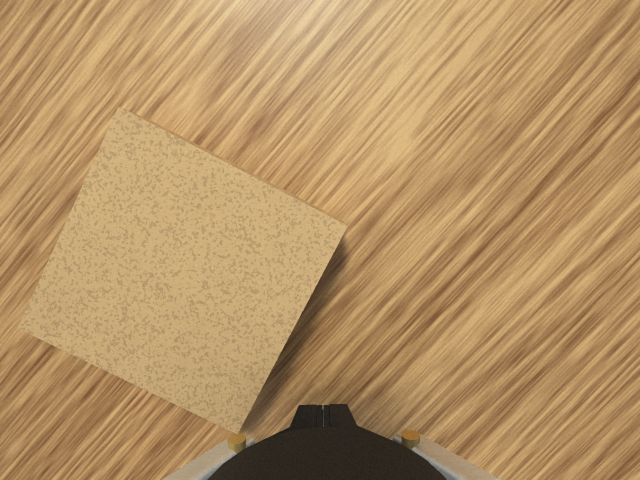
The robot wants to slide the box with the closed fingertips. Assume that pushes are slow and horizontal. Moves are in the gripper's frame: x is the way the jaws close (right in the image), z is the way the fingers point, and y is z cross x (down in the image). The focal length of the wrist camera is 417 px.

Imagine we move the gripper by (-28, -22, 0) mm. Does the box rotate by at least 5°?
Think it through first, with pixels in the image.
The push goes from (323, 422) to (230, 355).
In the image, it goes mostly left.
The center of mass is at (193, 270).
The push's line passes below the center of mass.
Pushing left, below the center of mass, turns it clockwise.
Answer: Yes
